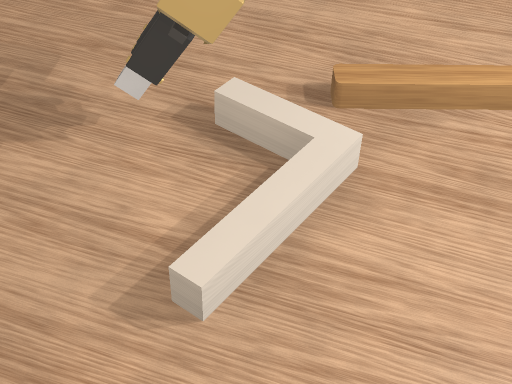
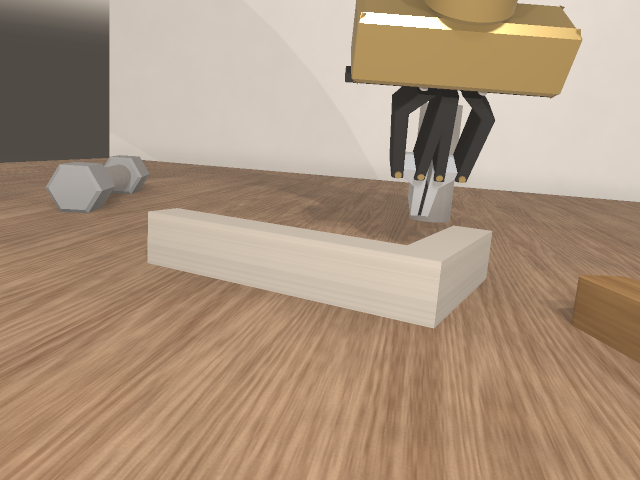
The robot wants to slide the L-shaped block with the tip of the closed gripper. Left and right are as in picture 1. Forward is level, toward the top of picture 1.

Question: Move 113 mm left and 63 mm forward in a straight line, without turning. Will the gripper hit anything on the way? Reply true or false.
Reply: false
